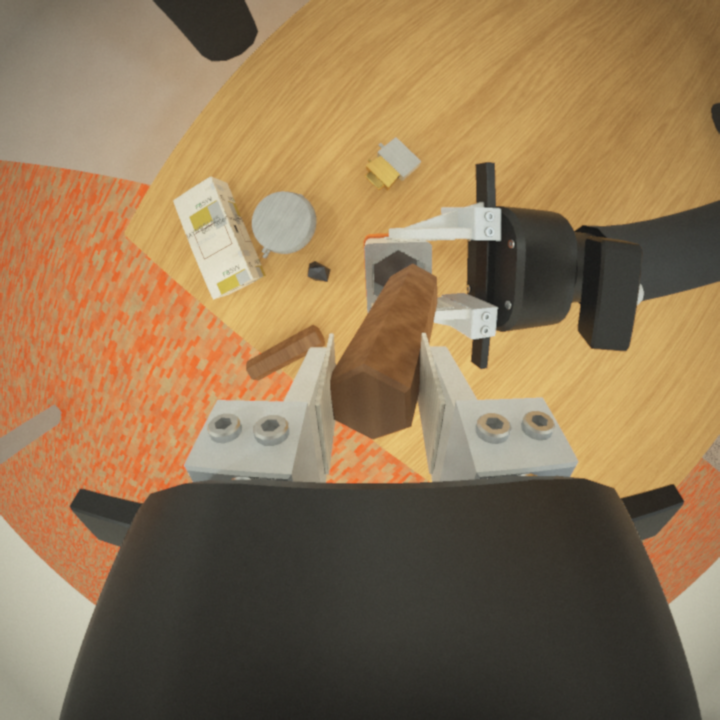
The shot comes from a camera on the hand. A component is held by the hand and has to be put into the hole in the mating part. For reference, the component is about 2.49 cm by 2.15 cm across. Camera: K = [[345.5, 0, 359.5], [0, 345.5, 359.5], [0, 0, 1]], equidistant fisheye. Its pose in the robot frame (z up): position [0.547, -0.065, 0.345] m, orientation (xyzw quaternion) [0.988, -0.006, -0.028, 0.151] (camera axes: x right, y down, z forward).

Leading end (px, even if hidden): (414,288)
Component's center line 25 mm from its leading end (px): (406,309)
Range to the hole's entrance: 16.8 cm
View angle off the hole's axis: 11°
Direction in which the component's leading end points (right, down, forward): [0.27, -0.52, 0.81]

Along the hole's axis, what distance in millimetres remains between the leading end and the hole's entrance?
Can't tell exactly from nearly end-on: probably 0 to 9 mm. A look from the side would help.
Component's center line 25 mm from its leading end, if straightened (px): (421,301)
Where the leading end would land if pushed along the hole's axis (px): (413,285)

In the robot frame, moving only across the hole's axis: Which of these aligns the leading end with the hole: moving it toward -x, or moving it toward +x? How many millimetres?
7 mm -x

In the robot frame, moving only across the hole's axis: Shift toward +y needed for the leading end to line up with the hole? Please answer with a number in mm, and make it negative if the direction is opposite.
3

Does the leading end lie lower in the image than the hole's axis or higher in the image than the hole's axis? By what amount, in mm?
3 mm lower

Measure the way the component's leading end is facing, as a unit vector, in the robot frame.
[0.22, 0.25, -0.94]

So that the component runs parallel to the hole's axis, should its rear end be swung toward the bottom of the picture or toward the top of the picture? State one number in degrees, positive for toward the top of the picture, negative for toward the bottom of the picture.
8

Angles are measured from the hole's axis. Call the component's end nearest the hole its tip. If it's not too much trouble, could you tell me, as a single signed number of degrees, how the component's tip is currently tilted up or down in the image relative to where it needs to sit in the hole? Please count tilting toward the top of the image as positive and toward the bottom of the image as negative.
+8°

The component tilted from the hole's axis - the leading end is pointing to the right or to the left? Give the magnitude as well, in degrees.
13° right

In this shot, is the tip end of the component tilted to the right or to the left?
It's tilted to the right.

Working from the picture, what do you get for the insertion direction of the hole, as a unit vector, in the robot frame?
[-0.01, 0.11, -0.99]

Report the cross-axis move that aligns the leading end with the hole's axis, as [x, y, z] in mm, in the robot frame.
[-6.7, 2.8, 0.4]
